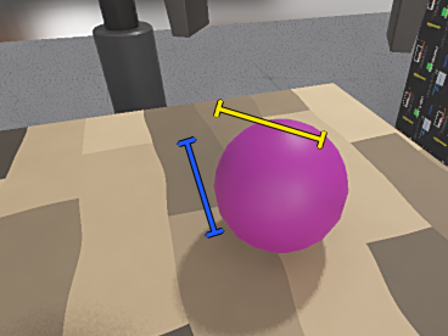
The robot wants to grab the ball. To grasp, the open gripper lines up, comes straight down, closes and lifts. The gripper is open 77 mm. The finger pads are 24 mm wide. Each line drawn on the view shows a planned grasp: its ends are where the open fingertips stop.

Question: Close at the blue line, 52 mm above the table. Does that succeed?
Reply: No
